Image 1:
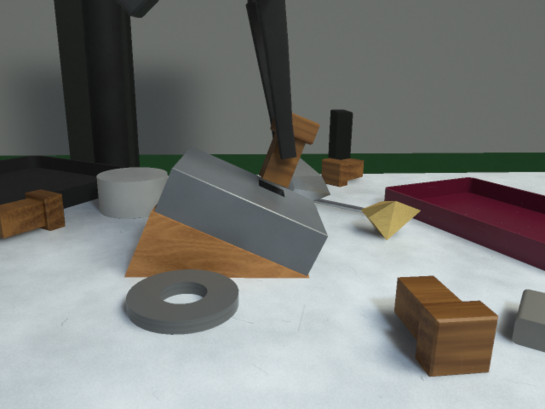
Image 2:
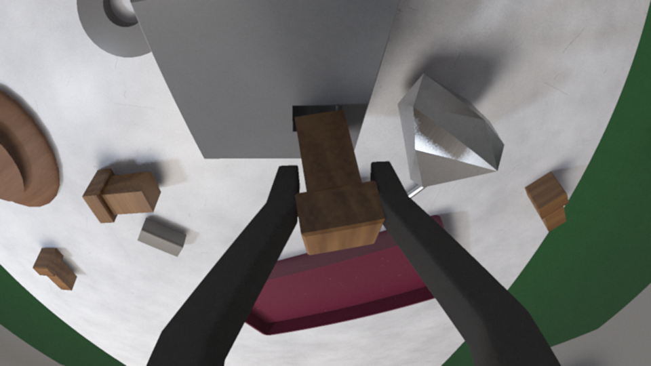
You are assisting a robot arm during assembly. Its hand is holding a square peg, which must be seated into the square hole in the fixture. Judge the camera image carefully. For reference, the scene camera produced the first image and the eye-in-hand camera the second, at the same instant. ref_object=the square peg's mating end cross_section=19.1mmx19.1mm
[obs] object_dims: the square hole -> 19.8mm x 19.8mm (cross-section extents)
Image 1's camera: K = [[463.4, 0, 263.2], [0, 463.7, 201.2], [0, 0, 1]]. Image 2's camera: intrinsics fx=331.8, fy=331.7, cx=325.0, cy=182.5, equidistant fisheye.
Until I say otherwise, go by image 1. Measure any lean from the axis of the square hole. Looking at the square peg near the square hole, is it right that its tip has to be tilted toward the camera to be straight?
No
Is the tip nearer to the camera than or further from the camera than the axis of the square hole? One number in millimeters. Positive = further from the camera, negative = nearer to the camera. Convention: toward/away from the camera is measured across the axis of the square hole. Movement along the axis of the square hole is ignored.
1.4
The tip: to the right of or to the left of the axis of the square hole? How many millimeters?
1.1 mm left
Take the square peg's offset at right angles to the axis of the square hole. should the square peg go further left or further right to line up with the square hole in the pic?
further right
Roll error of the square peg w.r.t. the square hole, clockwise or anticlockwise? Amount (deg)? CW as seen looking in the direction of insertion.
5° anticlockwise
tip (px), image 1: (273, 181)
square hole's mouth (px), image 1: (271, 188)
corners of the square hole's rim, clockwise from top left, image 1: (258, 179), (283, 190), (284, 197), (258, 185)
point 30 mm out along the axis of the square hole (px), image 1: (289, 149)
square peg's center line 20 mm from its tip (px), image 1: (283, 154)
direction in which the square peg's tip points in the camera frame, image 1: [-0.36, 0.93, 0.12]
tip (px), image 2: (320, 127)
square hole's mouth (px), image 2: (316, 119)
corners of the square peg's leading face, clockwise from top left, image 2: (294, 117), (343, 109), (342, 136), (299, 143)
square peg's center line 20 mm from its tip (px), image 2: (328, 169)
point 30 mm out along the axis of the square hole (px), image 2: (317, 185)
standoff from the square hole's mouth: 4.5 mm
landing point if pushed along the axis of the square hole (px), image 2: (319, 118)
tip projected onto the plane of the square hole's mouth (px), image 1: (270, 187)
